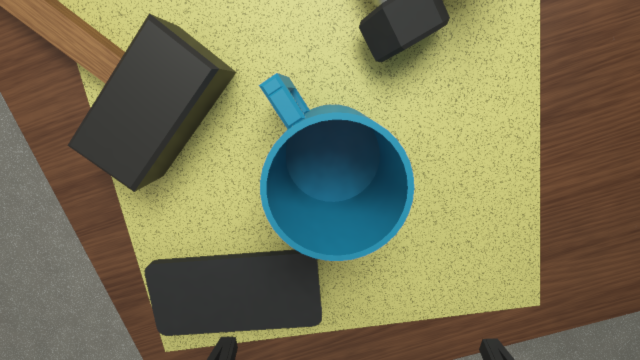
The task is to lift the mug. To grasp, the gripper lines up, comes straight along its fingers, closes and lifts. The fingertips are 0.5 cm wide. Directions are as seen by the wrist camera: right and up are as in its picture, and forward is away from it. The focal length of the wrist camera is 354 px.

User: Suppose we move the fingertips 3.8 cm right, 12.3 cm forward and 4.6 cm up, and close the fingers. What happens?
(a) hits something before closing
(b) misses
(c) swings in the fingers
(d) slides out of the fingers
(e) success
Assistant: e

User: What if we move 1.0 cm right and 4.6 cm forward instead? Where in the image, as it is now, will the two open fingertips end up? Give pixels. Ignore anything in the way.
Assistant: (285, 292) and (453, 293)

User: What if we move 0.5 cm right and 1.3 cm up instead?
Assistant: (255, 298) and (498, 299)
